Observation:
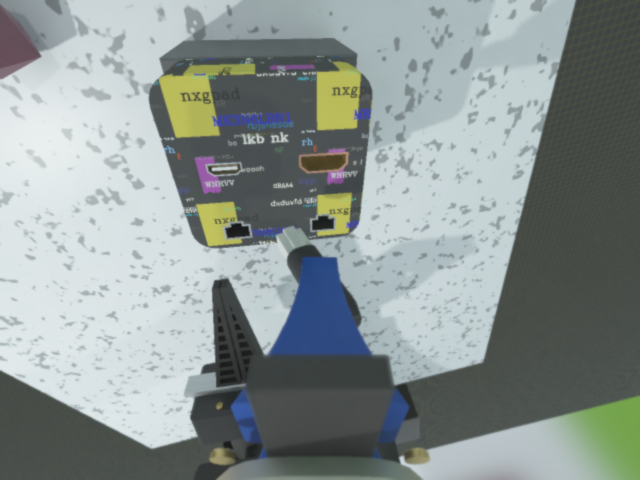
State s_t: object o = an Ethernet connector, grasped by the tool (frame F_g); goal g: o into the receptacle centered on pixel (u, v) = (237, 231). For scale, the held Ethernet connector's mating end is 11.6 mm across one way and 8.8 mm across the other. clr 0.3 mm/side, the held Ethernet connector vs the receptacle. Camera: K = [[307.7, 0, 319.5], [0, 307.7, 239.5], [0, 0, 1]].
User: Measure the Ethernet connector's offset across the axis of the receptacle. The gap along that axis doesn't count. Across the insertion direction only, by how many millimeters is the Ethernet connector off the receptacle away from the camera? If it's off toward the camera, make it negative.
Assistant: -13.9 mm
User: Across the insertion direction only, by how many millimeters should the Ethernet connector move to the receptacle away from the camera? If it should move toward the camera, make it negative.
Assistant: +13.9 mm
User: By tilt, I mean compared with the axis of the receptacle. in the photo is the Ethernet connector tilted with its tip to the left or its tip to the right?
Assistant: left
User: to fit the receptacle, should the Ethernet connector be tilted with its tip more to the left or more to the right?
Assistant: right
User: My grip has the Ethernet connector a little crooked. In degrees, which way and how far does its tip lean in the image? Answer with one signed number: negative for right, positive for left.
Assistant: 17°
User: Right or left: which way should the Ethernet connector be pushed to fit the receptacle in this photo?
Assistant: It should be pushed to the left.
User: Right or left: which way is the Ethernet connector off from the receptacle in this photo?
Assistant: It's off to the right.
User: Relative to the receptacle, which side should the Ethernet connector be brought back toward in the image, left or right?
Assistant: Left
